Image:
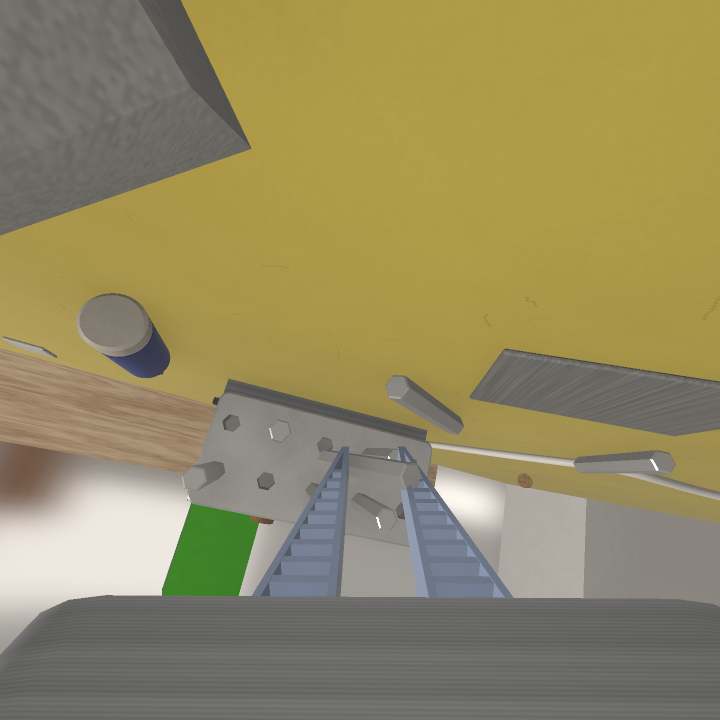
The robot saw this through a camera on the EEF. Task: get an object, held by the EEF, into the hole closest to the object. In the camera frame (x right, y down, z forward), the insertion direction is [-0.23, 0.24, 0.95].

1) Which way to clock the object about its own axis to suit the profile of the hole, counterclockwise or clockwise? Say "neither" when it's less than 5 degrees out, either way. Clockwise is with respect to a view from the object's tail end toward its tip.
Clockwise
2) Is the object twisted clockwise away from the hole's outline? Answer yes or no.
No
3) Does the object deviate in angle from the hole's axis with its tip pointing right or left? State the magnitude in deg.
19 degrees left
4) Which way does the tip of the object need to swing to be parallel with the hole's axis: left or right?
Right
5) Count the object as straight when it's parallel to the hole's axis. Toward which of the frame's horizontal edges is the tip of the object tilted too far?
Toward the top edge
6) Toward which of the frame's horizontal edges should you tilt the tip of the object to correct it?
Toward the bottom edge
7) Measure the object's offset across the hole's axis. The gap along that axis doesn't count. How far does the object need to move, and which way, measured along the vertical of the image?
6.2 mm toward the top
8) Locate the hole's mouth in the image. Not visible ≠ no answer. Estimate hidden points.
[325, 445]
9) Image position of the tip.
[325, 459]
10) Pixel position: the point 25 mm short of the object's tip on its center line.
[353, 464]
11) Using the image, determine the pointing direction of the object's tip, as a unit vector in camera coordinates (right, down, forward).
[-0.53, 0.15, 0.84]
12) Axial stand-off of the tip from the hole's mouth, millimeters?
Hard to tell from nearly end-on: roughly 27 to 48 mm. A side view would settle it.
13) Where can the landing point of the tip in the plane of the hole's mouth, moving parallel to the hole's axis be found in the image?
[318, 457]
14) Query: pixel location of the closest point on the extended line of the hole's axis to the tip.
[333, 445]
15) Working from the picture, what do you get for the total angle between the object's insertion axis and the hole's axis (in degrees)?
19
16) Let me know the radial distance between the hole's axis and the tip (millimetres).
7.1
